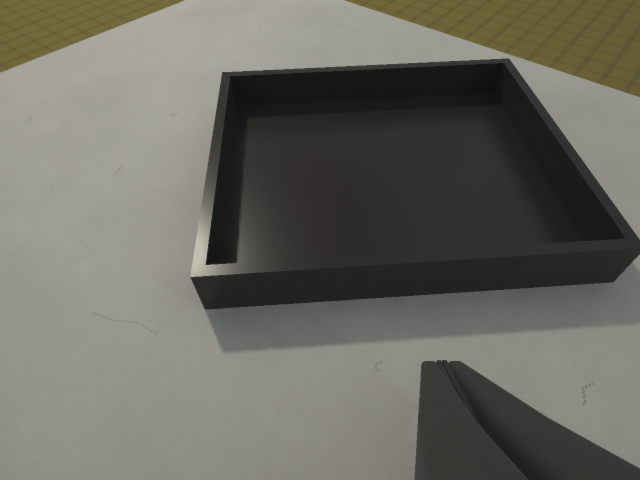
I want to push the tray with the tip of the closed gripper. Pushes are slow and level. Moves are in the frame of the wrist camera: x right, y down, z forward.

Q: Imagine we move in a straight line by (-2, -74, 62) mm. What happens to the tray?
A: It slides along with almost no turn.
